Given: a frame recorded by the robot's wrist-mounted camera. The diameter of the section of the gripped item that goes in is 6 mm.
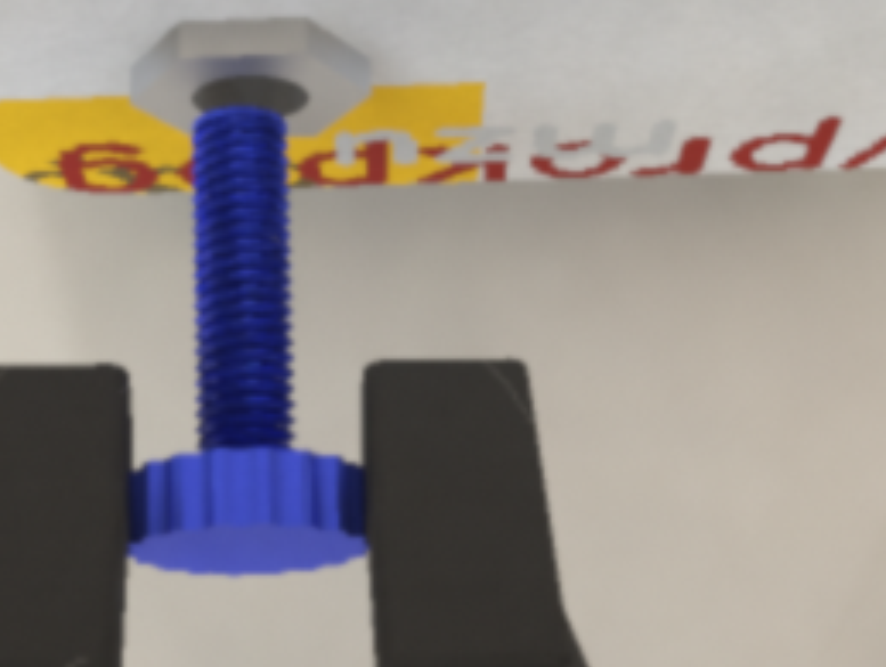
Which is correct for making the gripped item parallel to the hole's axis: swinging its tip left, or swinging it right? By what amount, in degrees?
0°
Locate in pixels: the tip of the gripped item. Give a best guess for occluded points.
(239, 123)
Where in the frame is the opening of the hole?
(250, 99)
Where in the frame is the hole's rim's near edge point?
(250, 75)
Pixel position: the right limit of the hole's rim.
(309, 98)
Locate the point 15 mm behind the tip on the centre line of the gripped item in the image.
(244, 360)
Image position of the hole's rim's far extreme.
(250, 121)
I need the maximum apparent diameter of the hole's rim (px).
117
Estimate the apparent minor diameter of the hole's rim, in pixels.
47
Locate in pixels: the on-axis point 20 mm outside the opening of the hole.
(254, 416)
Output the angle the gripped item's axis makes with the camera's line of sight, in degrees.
68
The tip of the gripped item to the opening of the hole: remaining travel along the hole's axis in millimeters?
1.5 mm
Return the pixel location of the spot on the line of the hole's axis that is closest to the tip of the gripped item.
(250, 121)
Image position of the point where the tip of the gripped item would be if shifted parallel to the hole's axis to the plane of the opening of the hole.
(239, 101)
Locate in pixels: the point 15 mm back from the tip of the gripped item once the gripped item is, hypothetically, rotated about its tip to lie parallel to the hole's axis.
(242, 360)
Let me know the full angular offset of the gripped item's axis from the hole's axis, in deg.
0
